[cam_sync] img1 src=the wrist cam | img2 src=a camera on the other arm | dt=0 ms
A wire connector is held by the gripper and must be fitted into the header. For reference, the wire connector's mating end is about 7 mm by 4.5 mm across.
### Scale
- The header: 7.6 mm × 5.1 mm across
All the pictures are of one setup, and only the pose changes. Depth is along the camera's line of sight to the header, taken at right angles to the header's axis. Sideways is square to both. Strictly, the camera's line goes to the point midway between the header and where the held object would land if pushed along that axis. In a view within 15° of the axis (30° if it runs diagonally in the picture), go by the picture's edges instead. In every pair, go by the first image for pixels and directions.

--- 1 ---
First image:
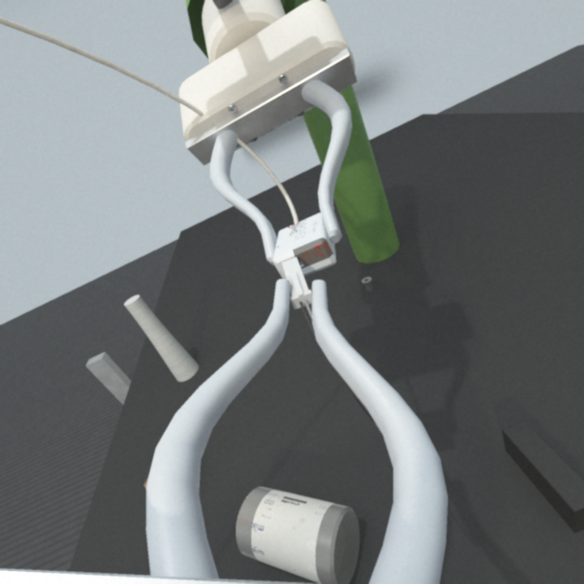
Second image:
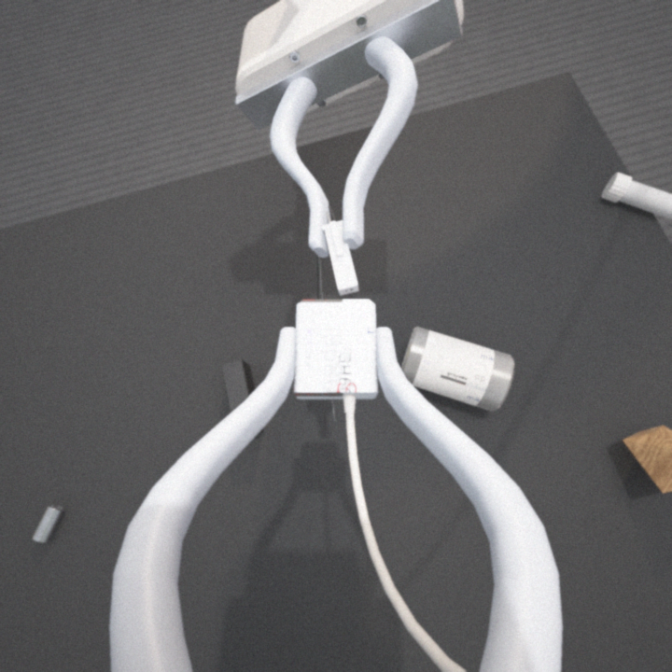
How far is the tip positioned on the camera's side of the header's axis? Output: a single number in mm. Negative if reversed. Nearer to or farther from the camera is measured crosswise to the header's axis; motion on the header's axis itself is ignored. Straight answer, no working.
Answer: +2
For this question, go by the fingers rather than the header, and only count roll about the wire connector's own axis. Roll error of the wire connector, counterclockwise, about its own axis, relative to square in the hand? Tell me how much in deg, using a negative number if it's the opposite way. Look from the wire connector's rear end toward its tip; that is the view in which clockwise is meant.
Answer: +19
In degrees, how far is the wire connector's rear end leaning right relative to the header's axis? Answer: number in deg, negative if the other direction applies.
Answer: +13
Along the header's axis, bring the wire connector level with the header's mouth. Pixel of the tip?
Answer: x=291, y=259
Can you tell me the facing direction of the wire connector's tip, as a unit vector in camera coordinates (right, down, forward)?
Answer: [-0.17, -0.57, 0.80]

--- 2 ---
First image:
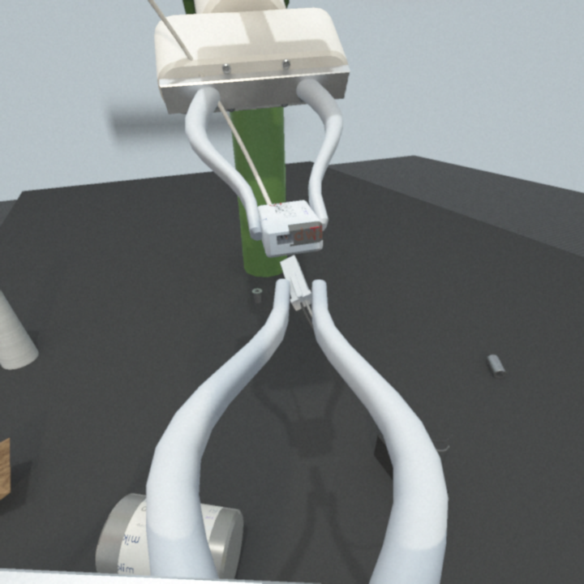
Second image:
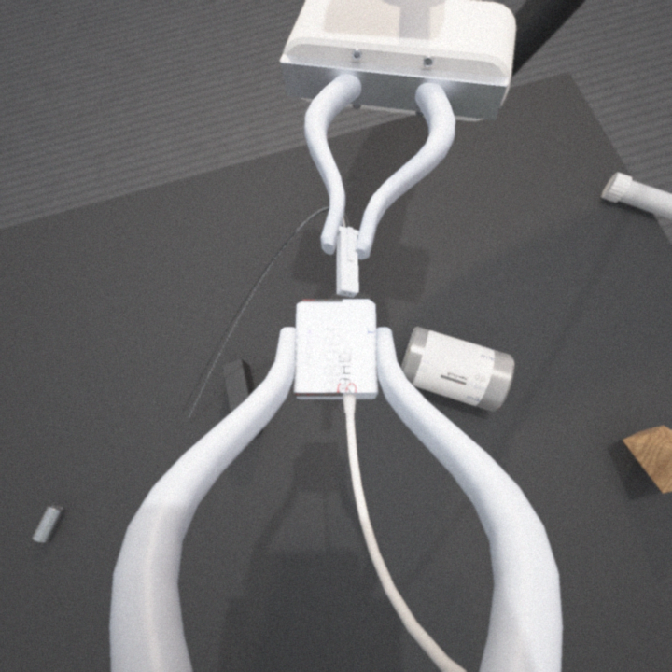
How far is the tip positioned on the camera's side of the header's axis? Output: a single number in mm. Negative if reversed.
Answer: -7
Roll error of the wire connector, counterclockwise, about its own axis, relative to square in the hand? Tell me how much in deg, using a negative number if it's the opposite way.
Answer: +24
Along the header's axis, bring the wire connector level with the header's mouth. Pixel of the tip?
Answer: x=286, y=254
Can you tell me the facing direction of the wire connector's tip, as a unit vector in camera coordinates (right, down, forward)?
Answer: [-0.20, -0.60, 0.77]

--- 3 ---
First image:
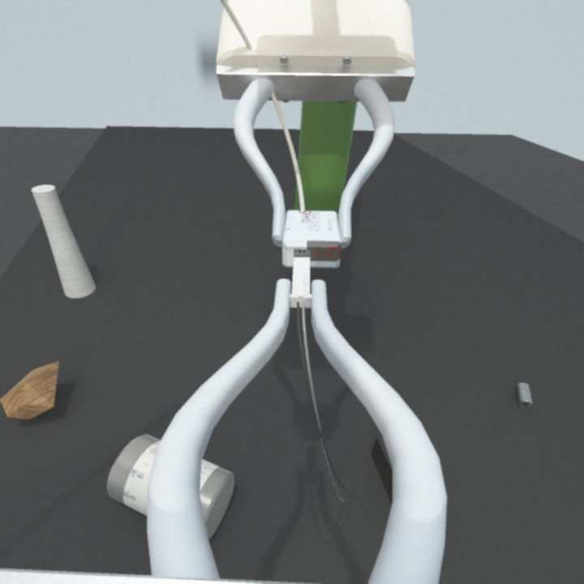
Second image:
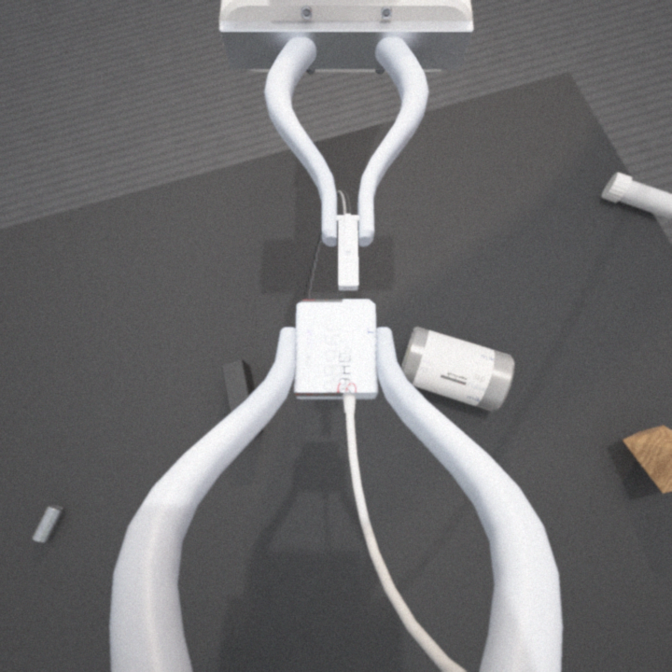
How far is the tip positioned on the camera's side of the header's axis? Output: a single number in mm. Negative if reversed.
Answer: 0
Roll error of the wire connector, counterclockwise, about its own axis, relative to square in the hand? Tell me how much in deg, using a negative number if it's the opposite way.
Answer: 0
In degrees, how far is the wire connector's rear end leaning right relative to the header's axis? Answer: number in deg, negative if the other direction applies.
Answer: 0
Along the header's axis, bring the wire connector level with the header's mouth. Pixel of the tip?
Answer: x=301, y=254
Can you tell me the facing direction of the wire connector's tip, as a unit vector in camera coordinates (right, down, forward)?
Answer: [0.04, -0.62, 0.78]
